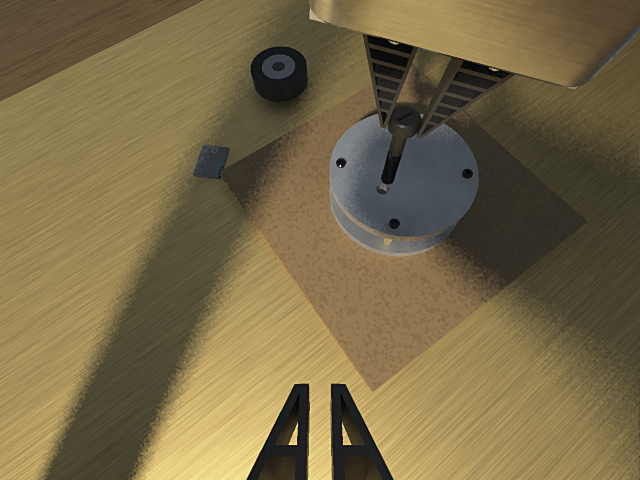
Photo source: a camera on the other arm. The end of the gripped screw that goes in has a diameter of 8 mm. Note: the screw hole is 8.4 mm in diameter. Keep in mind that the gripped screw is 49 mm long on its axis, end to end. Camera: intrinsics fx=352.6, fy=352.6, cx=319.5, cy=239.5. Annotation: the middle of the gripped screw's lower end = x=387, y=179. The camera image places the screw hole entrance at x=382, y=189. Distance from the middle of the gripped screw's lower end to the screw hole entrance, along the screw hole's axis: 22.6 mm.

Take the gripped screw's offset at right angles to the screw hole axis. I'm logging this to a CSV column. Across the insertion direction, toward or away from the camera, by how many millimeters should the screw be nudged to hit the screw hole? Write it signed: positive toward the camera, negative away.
-6.9
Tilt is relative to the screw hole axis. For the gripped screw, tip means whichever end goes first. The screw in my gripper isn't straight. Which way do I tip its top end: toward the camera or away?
Toward the camera.
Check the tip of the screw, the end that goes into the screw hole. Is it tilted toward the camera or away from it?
Toward the camera
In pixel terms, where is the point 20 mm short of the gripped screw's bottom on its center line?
x=393, y=157
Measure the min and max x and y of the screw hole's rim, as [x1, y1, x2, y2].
[376, 183, 388, 194]
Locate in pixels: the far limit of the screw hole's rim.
x=383, y=183
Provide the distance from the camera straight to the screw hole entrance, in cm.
24.2 cm
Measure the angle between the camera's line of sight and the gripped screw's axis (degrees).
39
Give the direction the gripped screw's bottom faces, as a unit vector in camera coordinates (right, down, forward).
[-0.01, 0.47, 0.88]
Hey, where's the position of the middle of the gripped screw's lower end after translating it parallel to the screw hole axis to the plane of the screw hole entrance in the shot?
x=382, y=198
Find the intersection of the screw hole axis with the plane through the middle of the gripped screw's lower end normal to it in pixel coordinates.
x=387, y=169
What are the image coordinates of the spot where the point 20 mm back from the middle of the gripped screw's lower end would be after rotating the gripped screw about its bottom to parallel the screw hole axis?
x=392, y=160
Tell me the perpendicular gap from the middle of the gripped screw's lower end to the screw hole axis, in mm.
7.0
